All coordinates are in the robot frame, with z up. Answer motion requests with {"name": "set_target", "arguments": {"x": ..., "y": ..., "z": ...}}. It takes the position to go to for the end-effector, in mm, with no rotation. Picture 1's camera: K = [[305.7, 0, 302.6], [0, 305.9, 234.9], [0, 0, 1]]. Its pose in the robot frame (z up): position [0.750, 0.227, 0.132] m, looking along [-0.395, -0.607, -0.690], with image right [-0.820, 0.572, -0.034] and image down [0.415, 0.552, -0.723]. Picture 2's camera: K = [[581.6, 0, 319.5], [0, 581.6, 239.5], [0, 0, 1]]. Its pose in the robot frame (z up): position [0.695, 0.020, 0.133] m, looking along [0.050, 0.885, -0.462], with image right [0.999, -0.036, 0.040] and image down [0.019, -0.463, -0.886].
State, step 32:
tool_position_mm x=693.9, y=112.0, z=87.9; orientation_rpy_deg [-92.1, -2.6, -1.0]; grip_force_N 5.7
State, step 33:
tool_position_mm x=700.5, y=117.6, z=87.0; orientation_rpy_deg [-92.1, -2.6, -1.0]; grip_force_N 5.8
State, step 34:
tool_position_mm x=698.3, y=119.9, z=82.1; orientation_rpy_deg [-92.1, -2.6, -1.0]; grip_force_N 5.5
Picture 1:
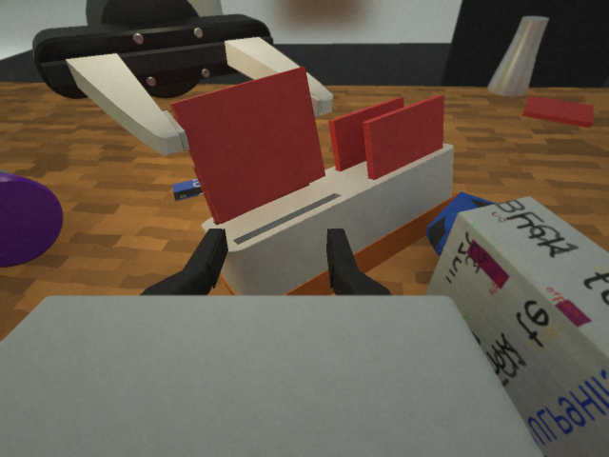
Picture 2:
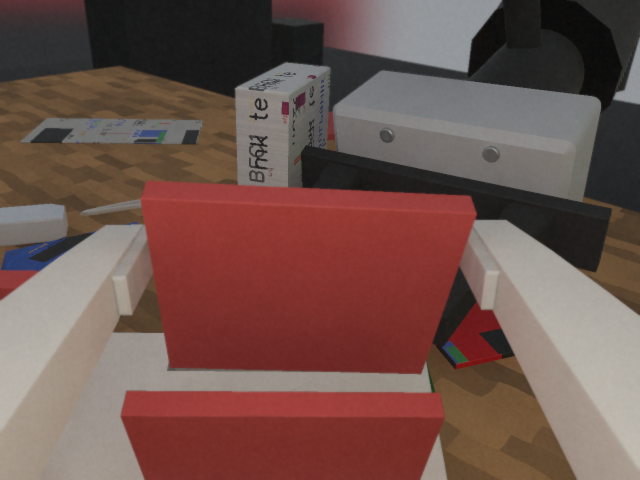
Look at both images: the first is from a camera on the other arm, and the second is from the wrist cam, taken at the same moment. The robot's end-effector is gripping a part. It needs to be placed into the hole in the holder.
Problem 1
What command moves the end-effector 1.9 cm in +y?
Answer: {"name": "set_target", "arguments": {"x": 698.3, "y": 138.9, "z": 82.1}}

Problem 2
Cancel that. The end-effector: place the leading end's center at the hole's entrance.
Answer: {"name": "set_target", "arguments": {"x": 695.8, "y": 128.7, "z": 75.1}}
